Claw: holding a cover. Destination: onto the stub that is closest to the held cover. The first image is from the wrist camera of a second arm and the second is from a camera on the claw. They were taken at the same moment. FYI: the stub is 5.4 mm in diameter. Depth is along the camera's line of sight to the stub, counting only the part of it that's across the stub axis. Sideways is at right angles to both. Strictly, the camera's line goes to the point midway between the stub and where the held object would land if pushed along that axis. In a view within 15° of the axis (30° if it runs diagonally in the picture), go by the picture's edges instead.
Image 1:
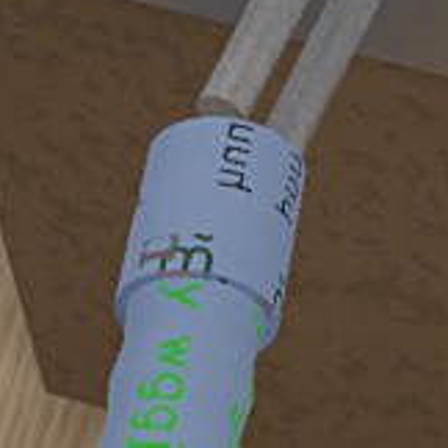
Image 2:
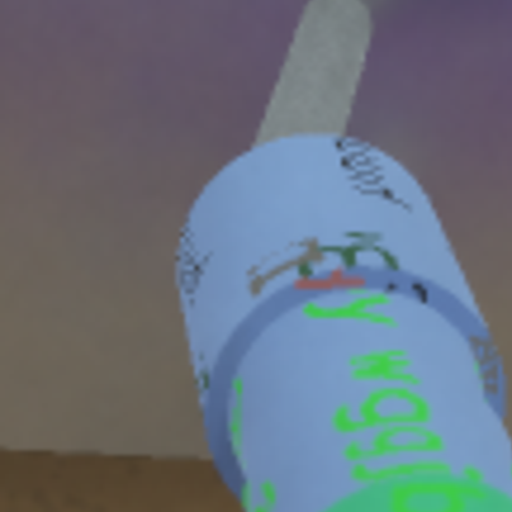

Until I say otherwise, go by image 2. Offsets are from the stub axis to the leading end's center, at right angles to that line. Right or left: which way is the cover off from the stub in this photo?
It's off to the right.
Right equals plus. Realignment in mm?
-3.0 mm
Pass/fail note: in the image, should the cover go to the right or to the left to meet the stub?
To the left
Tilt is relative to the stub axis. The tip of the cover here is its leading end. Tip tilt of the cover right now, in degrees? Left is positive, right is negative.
+13.4°
